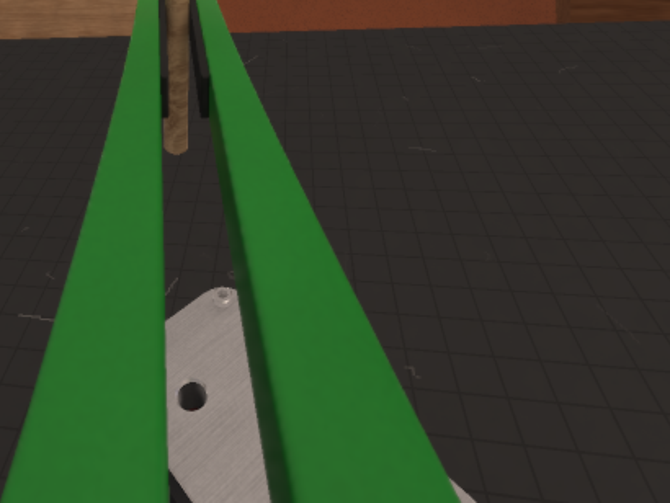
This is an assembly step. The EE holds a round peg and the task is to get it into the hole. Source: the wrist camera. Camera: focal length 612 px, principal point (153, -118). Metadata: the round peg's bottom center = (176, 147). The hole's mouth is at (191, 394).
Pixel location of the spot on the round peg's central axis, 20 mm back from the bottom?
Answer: (176, 59)
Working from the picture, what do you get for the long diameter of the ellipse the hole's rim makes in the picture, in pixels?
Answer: 30
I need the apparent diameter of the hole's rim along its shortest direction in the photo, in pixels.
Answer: 28
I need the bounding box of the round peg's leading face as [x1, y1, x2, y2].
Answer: [164, 141, 187, 154]
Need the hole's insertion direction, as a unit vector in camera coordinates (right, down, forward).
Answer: [0.13, 0.98, 0.16]
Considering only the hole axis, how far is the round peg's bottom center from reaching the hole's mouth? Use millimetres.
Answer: 64.4 mm
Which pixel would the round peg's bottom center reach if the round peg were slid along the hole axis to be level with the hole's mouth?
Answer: (209, 404)
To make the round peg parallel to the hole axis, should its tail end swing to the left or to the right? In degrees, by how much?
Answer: 7° left
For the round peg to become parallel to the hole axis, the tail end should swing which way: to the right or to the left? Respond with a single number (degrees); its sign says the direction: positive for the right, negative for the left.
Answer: -7
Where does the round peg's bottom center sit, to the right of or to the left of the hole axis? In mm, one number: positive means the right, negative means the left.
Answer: 3.8
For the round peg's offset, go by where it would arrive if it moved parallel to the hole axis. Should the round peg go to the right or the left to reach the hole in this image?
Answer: The left
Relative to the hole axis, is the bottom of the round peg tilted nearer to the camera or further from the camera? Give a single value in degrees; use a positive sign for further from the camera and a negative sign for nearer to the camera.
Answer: 1
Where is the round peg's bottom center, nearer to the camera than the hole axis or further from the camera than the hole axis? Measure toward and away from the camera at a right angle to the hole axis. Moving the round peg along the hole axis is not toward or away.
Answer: nearer
